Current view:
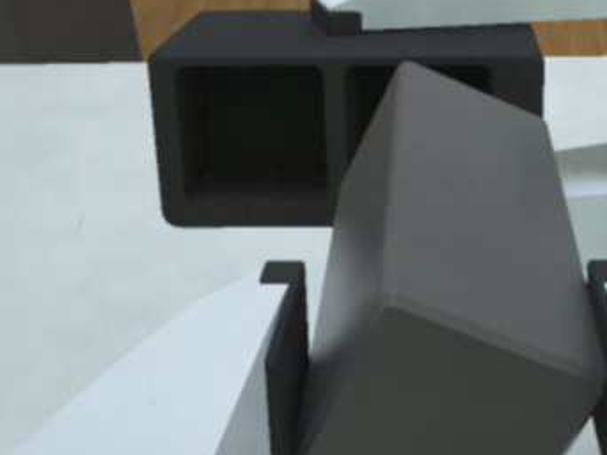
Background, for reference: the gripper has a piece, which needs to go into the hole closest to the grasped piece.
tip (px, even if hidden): (442,155)
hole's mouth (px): (419,136)
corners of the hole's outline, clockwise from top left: (343,65), (494,64), (492,204), (348,204)
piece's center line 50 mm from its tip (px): (444,295)
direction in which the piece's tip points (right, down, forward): [0.00, -0.41, 0.91]
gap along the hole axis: 21 mm
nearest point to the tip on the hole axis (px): (417,169)
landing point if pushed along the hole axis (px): (442,124)

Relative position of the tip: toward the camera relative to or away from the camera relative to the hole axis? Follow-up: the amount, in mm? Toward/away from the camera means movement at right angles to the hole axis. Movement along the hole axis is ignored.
toward, 3 mm

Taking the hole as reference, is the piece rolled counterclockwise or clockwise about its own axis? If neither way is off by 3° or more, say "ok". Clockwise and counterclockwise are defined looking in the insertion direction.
clockwise

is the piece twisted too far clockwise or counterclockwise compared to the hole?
clockwise

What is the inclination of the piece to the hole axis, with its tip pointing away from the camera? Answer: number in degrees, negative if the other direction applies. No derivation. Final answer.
-7

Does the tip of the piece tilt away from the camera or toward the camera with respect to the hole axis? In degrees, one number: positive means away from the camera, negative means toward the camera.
-7

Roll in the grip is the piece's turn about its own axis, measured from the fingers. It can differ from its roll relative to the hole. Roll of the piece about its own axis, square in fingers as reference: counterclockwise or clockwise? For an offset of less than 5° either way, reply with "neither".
clockwise

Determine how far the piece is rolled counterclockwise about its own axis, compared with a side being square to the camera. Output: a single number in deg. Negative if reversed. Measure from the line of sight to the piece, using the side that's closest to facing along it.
-26

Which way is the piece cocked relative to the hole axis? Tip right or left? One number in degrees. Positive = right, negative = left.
-1

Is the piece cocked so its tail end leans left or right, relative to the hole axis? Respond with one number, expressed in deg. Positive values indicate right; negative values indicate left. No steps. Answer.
1
